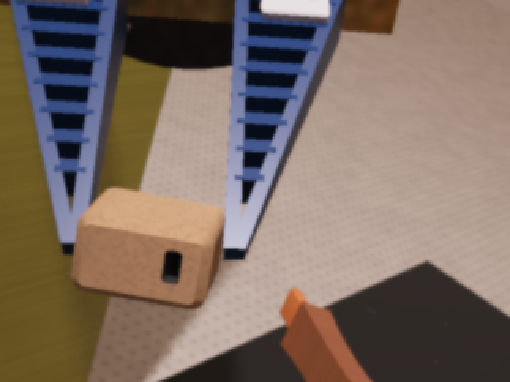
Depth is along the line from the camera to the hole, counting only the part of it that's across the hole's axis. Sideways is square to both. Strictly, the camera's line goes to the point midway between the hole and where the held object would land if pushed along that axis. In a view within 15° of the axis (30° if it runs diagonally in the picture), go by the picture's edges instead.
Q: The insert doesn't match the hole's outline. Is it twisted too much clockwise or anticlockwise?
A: clockwise

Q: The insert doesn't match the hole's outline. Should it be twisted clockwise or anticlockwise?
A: anticlockwise

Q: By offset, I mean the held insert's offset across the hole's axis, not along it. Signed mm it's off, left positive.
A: -24.1 mm

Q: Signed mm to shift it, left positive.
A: 24.1 mm

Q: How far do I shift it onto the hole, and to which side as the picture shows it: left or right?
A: 24.1 mm to the left

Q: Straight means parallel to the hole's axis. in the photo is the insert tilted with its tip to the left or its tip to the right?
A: left
